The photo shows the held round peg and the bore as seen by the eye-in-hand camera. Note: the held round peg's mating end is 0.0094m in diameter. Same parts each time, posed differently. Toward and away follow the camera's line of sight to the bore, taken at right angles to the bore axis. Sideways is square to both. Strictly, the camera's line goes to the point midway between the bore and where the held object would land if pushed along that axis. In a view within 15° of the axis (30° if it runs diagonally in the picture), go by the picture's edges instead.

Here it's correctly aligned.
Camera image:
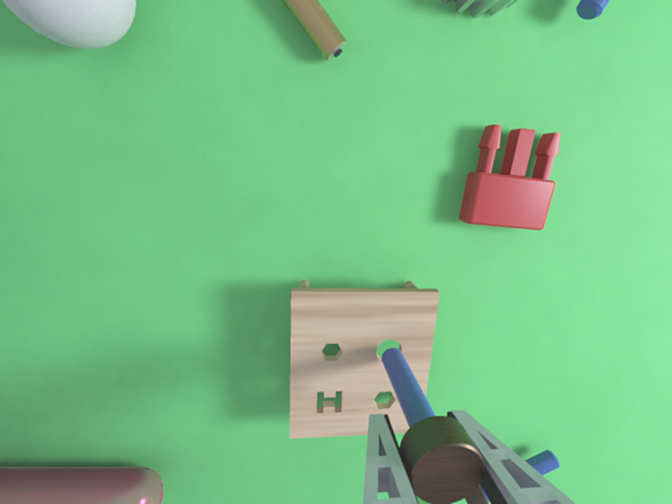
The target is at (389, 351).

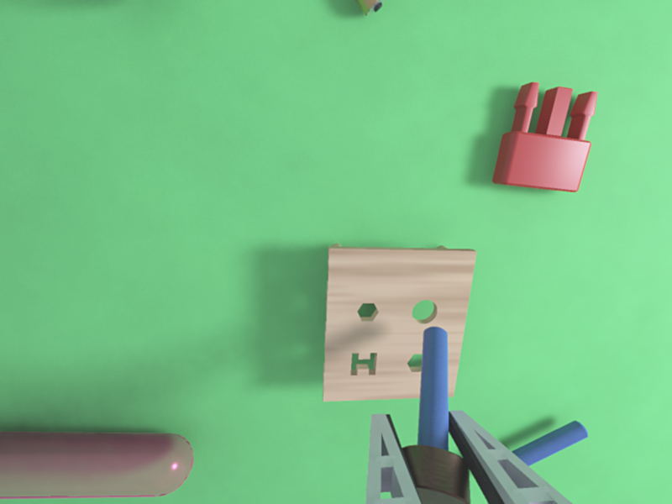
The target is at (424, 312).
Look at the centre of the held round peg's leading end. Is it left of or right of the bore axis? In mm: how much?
left, 1.7 mm
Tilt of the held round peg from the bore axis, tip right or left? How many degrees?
right, 32.7°
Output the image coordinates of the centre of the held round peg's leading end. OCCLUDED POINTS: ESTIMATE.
(435, 331)
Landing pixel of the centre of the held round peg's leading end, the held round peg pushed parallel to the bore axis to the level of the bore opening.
(424, 317)

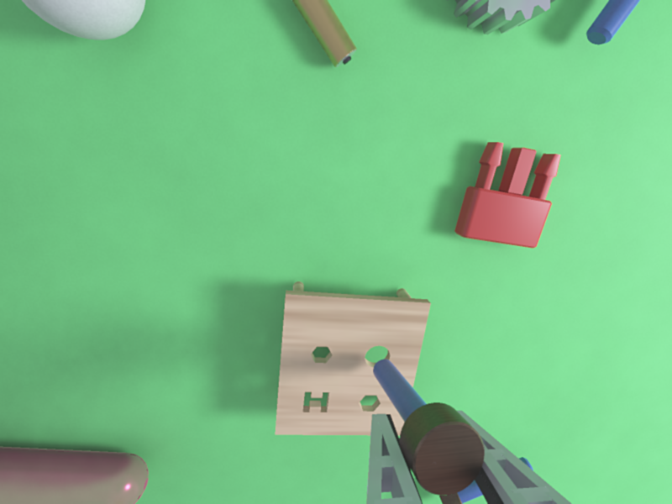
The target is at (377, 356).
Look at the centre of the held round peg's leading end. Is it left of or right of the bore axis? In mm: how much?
right, 0.3 mm
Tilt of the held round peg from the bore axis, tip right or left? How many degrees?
left, 8.4°
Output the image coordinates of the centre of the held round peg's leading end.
(382, 368)
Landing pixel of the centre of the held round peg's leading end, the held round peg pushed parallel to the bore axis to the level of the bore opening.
(379, 359)

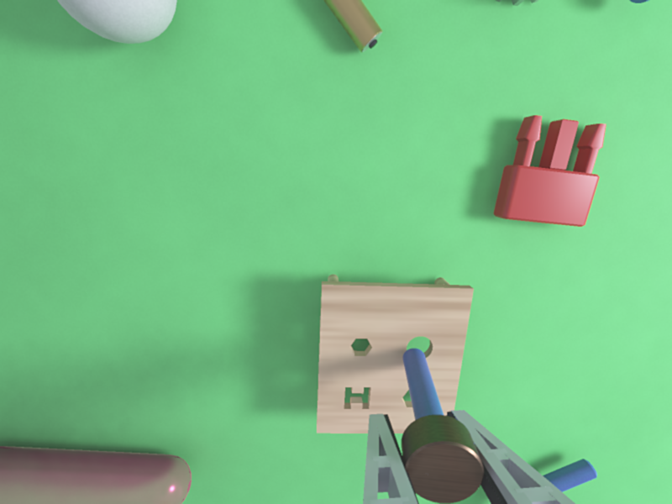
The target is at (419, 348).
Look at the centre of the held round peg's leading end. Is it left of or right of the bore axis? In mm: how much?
left, 3.9 mm
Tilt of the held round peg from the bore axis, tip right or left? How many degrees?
right, 6.3°
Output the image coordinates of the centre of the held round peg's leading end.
(413, 356)
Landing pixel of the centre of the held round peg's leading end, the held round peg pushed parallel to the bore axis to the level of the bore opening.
(413, 355)

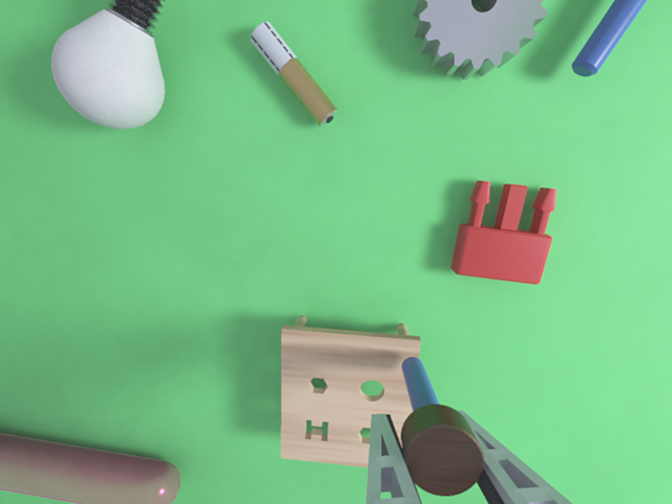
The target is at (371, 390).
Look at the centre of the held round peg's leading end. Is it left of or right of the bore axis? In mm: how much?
right, 19.1 mm
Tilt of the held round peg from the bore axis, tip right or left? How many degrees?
left, 1.5°
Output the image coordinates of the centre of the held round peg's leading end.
(412, 366)
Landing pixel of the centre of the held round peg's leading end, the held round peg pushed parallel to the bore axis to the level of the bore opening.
(410, 359)

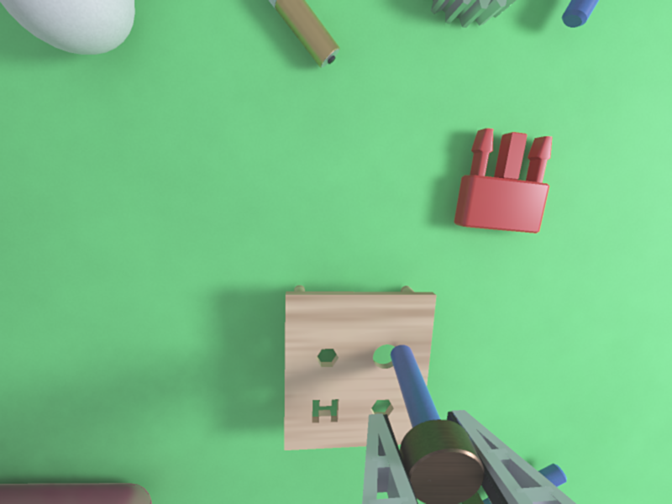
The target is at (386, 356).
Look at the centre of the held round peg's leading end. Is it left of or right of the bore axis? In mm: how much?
right, 6.3 mm
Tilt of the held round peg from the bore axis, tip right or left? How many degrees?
right, 6.8°
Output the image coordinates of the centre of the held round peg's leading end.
(400, 352)
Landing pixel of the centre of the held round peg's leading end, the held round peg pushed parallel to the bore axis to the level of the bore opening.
(400, 351)

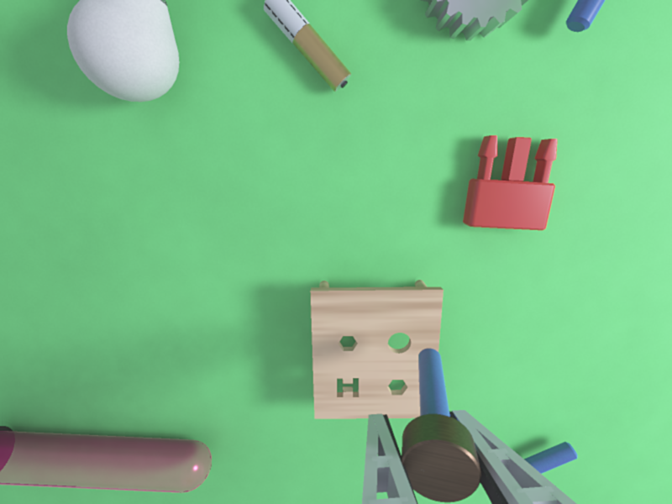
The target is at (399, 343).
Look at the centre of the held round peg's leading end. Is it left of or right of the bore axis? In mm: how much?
right, 10.2 mm
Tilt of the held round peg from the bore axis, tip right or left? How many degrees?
right, 11.4°
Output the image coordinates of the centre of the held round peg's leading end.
(429, 356)
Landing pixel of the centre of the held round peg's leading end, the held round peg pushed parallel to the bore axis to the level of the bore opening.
(418, 333)
